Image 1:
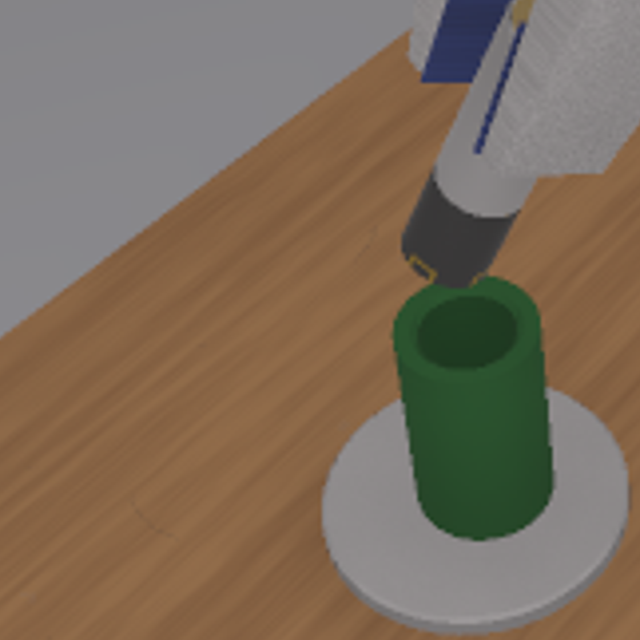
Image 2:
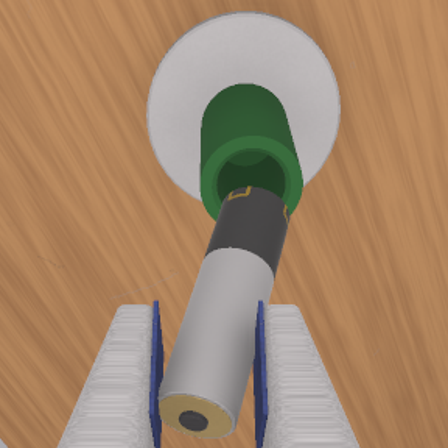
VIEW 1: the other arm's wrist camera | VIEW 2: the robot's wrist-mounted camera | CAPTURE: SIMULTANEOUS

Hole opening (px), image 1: (466, 327)
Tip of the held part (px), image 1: (445, 252)
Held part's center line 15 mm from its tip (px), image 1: (476, 189)
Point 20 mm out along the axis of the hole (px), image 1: (455, 236)
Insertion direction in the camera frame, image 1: [0.02, 0.77, 0.63]
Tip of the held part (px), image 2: (255, 213)
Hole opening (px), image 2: (251, 187)
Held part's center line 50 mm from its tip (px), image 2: (194, 417)
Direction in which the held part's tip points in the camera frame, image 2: [0.24, -0.81, 0.54]
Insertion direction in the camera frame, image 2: [0.00, -0.61, 0.79]
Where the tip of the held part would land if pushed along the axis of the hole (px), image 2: (251, 178)
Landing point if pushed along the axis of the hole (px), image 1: (455, 331)

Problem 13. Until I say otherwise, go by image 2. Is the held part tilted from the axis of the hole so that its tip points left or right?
Right

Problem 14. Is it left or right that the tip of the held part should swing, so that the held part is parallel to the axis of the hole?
Left

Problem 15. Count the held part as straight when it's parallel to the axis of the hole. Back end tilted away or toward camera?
away

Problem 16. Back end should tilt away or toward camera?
toward

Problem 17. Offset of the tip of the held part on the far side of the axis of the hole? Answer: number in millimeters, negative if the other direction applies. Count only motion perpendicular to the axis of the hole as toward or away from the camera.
-2

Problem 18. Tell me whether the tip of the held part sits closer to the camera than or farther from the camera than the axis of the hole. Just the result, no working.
Closer
